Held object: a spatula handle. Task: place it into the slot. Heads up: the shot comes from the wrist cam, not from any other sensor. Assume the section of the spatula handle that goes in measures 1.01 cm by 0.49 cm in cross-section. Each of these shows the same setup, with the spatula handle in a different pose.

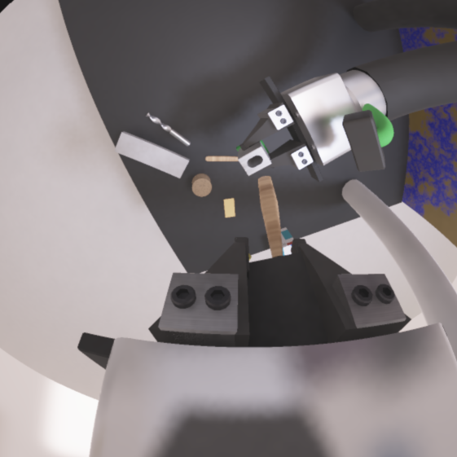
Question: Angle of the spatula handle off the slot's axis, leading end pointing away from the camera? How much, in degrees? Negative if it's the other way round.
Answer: 3
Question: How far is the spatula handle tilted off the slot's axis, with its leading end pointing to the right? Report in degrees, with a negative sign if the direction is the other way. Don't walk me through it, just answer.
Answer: 1
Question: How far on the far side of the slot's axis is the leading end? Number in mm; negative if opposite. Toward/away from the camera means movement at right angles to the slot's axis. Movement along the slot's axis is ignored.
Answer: 8
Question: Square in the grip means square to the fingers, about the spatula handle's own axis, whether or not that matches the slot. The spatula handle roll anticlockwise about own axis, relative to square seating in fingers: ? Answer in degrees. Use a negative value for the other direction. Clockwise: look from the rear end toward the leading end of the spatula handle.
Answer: 18
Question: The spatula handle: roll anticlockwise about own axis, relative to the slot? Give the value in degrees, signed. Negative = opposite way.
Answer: -15
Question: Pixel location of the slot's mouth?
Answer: [254, 161]
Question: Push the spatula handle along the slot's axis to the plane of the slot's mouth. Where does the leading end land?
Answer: [261, 168]

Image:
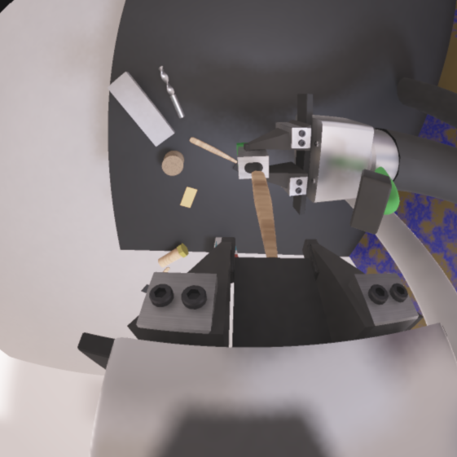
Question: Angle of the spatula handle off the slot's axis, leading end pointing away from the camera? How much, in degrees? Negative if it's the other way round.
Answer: 0
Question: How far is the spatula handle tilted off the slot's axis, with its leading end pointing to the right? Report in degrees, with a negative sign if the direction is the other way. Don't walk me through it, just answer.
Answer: 0
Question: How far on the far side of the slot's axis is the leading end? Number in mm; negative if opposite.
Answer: 4
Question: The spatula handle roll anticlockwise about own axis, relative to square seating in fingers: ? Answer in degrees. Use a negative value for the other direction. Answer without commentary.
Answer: 0
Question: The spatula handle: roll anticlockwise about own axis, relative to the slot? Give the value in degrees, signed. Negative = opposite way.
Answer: -5
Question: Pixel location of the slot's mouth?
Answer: [253, 167]
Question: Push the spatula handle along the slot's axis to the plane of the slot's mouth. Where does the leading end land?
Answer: [257, 172]

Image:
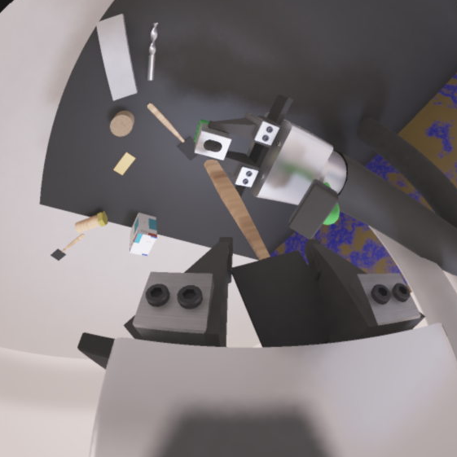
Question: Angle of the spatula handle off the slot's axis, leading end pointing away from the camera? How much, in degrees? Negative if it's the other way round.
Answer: -5
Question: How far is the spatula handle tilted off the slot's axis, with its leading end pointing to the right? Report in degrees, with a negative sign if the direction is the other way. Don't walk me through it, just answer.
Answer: -11
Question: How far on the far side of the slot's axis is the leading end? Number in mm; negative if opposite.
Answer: 9
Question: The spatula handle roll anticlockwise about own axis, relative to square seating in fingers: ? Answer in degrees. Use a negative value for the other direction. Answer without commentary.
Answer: -1
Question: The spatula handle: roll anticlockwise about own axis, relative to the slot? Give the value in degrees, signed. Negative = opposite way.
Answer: 21
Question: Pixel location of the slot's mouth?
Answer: [212, 146]
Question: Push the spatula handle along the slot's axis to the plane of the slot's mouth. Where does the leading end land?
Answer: [209, 157]

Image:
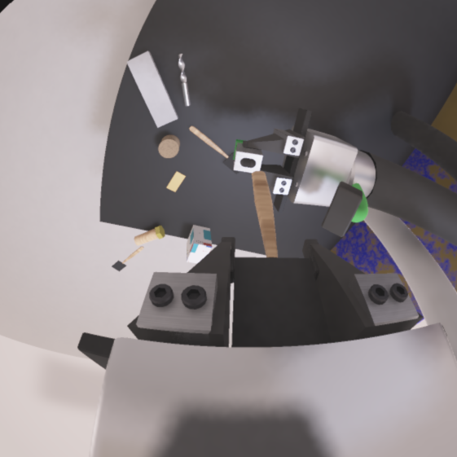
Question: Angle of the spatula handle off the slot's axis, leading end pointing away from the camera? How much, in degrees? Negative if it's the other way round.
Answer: 0
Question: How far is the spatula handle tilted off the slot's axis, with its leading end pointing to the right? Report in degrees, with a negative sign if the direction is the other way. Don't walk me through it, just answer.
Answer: 0
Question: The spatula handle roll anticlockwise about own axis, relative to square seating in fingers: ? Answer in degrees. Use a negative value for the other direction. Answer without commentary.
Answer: 0
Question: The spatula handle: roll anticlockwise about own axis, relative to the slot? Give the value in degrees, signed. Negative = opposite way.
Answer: 8
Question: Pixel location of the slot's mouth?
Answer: [248, 162]
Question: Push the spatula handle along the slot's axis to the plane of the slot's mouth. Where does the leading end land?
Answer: [256, 162]

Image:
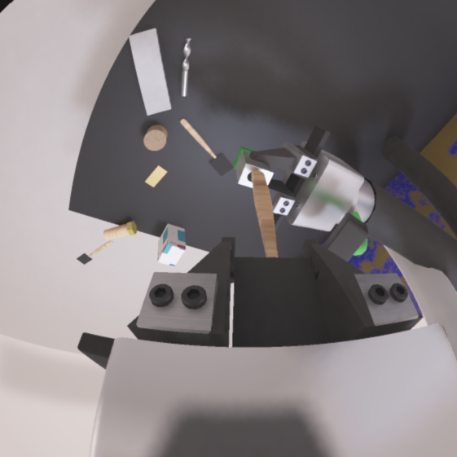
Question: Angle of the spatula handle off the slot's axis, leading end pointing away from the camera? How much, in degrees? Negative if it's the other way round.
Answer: 3
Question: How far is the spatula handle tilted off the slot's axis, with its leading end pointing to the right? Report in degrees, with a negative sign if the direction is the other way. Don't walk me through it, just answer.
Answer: 3
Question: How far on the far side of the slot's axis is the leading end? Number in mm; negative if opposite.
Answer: -5
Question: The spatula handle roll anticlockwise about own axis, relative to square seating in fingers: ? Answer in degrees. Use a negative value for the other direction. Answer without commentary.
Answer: 0
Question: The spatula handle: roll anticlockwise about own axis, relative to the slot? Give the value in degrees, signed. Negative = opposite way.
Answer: 19
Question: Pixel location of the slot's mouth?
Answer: [255, 178]
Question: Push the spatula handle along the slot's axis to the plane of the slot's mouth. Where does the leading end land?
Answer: [257, 172]

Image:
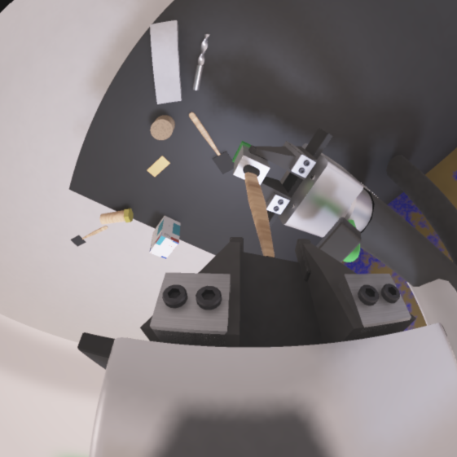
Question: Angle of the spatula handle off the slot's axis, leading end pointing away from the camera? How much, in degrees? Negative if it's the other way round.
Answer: 1
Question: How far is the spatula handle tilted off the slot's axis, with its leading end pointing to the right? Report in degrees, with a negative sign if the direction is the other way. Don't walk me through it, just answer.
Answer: -3
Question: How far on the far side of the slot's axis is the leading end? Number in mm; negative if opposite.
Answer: 1
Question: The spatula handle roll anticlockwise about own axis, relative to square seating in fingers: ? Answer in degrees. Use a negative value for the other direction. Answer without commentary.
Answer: -15
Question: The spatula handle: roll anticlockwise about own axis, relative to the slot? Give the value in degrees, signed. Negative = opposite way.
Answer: 10
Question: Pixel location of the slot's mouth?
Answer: [251, 171]
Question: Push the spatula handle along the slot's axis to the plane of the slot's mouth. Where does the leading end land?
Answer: [250, 173]

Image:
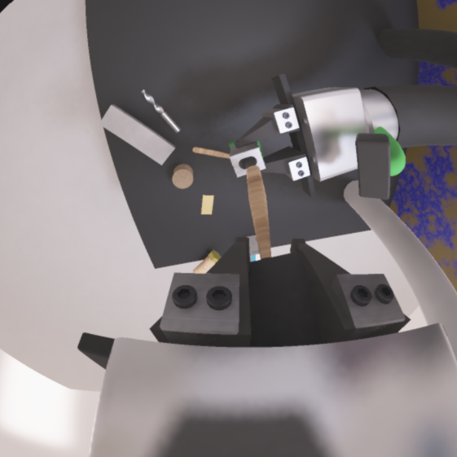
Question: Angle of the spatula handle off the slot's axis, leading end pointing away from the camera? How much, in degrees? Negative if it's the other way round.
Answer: -2
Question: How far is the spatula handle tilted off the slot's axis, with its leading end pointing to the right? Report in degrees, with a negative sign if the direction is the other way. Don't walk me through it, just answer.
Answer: 0
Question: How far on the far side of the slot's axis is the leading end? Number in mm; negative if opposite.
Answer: 4
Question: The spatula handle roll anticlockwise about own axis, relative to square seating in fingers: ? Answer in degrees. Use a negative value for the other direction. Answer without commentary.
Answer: 18
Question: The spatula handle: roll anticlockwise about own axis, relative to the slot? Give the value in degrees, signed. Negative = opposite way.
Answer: -2
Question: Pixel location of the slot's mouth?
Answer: [247, 162]
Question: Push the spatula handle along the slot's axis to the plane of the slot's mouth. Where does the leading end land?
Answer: [252, 166]

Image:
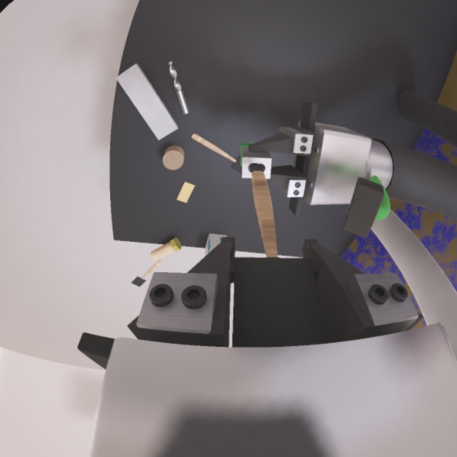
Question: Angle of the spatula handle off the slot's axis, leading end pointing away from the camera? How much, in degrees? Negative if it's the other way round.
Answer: 0
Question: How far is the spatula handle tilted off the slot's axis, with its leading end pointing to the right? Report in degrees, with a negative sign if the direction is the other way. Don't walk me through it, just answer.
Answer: 0
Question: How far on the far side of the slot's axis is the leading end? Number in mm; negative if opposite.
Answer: 0
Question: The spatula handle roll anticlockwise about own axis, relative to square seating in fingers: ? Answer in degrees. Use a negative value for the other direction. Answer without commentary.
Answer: 0
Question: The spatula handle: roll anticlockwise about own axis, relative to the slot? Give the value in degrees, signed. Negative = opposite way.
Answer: 0
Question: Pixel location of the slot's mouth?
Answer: [256, 168]
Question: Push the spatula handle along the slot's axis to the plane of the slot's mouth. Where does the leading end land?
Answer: [256, 168]
